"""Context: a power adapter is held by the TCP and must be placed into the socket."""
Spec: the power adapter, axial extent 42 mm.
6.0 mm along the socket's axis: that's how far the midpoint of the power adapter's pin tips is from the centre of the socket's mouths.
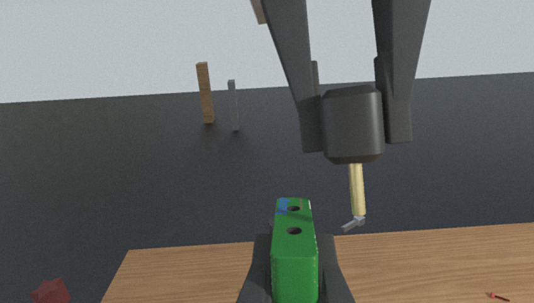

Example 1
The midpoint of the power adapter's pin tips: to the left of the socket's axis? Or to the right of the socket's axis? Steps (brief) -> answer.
Tip at (358, 205), socket at (293, 218)
Gap along the axis ≈ 6.0 mm
Pushed straight in, it lands at (358, 221)
Its miss has a component of 64.6 px to the right
Scale that way ≈ 2.68 px/mm
Offset = 64.6 / 2.68 = 24.1 mm
=> Right
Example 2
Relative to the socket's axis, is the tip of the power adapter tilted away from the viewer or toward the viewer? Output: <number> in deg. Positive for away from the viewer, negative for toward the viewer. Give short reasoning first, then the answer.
If it were straight, the power adapter would be seen about 67° from end-on
It's seen about 73° from end-on
Its rear end leans 73 - 67 = 6° away from the viewer, so its tip points toward the viewer
=> -6
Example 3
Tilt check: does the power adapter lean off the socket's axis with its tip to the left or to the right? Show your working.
Tip at (358, 205)
30 mm back along its center line: (351, 124)
If it were straight, that would be at (361, 124)
The difference has a component of 8.5 px to the left
At about 2.96 px/mm, that's 8.5 / 2.96 = 2.9 mm
Its rear end leans asin(2.9 / 30) = 6° that way, so its tip points to the right
=> Right
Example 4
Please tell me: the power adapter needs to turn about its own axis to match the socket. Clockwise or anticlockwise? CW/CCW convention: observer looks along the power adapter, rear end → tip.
Anticlockwise
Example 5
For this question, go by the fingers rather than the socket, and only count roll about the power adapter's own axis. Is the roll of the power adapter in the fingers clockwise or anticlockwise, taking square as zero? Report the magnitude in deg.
Clockwise, 12°
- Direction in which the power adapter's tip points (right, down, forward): [0.11, 0.99, 0.10]
